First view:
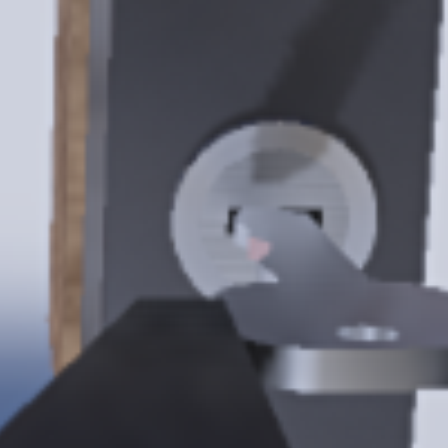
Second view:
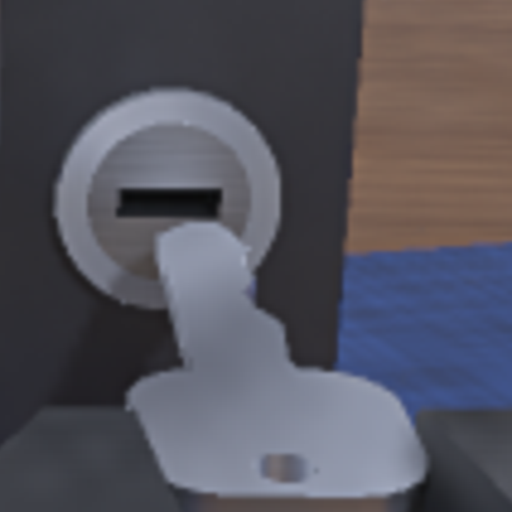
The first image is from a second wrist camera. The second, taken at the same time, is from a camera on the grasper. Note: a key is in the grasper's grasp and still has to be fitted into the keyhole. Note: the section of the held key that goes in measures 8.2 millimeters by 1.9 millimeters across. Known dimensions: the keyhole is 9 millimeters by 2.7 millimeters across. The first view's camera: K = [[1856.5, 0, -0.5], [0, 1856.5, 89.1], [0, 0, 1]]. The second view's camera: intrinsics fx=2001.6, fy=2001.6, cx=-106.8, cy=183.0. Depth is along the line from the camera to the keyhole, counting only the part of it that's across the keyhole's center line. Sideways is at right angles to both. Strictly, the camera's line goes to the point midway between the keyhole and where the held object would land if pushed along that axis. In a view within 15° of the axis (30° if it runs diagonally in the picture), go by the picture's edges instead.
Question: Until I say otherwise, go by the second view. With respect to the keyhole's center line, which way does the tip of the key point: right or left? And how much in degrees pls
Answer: 3° right
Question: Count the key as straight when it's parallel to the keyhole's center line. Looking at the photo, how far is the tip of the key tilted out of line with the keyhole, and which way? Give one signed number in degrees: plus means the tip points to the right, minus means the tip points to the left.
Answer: 3°
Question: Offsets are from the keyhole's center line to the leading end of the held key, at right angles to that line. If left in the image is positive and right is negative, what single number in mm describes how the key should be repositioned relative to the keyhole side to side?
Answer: +1.4 mm
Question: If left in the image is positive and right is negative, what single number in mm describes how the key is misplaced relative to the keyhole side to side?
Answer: -1.4 mm
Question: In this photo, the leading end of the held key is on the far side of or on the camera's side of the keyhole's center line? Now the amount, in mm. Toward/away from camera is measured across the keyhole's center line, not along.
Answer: 2.4 mm to the far side
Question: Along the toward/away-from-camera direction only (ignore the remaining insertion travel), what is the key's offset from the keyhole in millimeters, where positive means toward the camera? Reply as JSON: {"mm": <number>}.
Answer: {"mm": -2.4}
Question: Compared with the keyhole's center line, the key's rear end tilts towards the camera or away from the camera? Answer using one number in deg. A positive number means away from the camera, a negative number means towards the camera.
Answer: 3
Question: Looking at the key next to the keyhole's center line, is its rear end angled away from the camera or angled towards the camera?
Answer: away
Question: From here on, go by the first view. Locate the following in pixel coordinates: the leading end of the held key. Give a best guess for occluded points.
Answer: (256, 217)
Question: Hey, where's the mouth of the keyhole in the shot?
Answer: (274, 221)
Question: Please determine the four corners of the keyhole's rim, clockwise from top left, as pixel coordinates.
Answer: (228, 207), (322, 208), (321, 235), (226, 234)
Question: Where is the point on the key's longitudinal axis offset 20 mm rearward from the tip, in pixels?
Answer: (297, 268)
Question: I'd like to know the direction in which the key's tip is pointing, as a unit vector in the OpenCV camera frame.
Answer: [-0.03, -0.14, 0.99]
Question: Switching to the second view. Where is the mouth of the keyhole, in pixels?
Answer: (169, 203)
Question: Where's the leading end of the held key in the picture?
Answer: (202, 233)
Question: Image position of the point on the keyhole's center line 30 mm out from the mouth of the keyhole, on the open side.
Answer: (221, 315)
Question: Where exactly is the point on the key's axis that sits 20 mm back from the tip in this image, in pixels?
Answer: (232, 328)
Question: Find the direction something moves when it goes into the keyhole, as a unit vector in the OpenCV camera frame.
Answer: [0.01, -0.26, 0.97]
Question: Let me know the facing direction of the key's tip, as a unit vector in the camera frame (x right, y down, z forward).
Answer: [0.03, -0.34, 0.94]
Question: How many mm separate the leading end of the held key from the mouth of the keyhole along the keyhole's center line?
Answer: 4.0 mm
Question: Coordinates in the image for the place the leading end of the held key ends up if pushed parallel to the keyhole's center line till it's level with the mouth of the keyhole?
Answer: (195, 220)
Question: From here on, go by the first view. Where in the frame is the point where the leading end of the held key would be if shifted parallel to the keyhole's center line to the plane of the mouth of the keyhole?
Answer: (250, 205)
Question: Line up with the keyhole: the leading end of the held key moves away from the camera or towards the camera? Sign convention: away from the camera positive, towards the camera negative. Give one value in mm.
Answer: 2.5
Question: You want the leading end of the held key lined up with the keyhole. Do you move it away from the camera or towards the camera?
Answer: away
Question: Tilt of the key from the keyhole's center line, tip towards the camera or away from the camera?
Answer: away
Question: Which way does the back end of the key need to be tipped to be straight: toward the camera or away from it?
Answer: The back end needs to be tipped away from the camera.
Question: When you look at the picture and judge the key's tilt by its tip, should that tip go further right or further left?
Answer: The tip should go further right.
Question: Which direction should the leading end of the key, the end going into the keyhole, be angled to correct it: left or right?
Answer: right
